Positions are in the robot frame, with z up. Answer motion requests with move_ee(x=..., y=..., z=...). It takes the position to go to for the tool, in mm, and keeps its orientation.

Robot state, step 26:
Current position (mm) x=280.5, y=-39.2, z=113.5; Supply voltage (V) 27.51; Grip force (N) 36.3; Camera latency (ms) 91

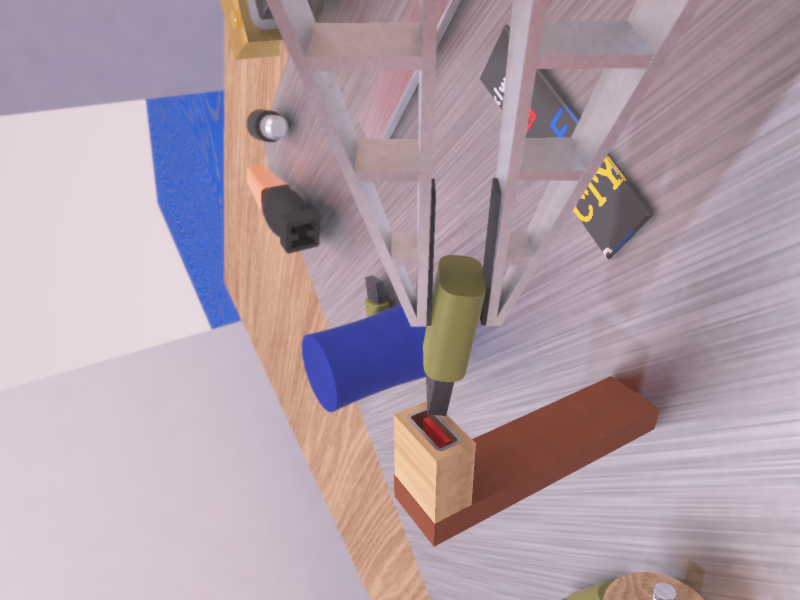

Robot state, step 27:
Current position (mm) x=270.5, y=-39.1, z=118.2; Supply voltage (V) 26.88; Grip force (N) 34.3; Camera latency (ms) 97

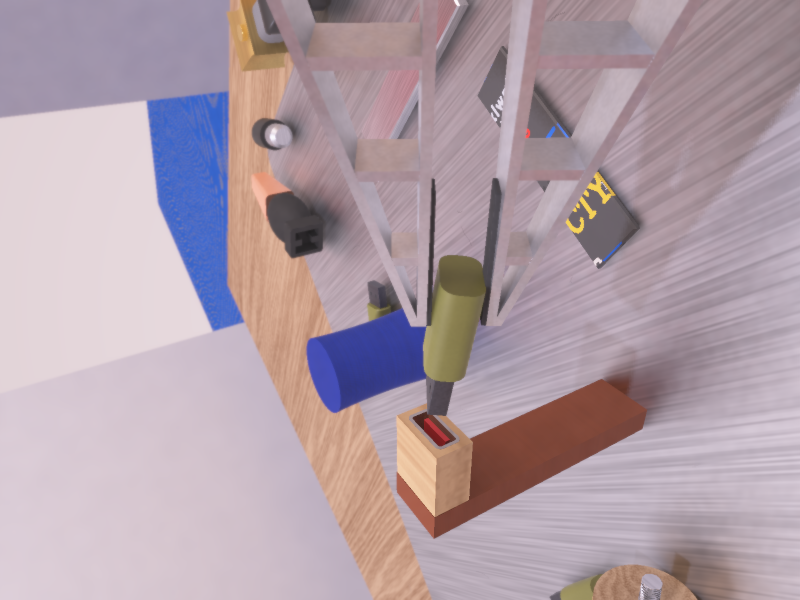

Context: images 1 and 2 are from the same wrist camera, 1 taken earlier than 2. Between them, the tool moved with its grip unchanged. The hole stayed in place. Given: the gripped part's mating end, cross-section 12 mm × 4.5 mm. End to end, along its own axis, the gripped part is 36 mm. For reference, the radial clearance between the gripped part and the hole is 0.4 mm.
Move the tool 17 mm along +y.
move_ee(x=270.5, y=-22.1, z=118.2)

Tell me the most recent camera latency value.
97 ms

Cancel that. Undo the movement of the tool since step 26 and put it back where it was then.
move_ee(x=280.5, y=-39.2, z=113.5)
